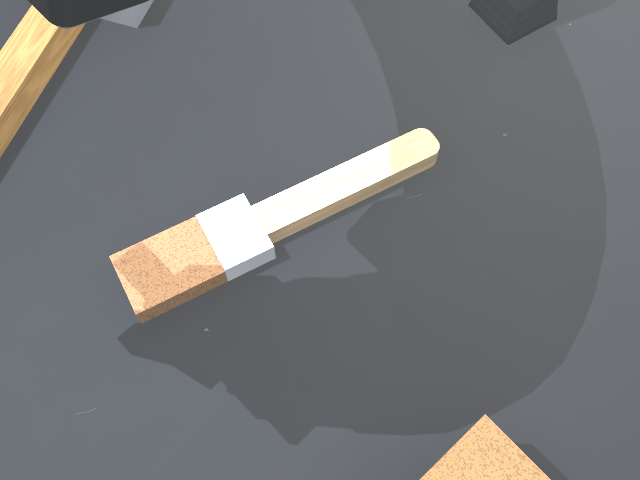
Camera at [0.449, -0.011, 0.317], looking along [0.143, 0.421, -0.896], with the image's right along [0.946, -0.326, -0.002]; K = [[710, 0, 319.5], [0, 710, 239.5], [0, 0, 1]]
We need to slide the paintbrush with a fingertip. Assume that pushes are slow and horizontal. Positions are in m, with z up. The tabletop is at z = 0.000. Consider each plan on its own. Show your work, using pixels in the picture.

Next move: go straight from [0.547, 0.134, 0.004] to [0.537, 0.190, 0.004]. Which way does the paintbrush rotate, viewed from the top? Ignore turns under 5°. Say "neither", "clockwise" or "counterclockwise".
Center of mass: [266, 222]
Path: [412, 216] to [355, 133]
Looking along the push, its line passes 0.066 m right of the center of mass.
Pushing on the right turns it counterclockwise.
Answer: counterclockwise

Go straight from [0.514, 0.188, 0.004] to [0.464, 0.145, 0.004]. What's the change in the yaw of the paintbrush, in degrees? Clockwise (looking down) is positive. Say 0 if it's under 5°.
Center of mass: [266, 222]
Path: [315, 148] to [247, 246]
Looking along the push, its line passes 0.002 m right of the center of mass.
That leaves almost no lever to turn it.
Answer: 0
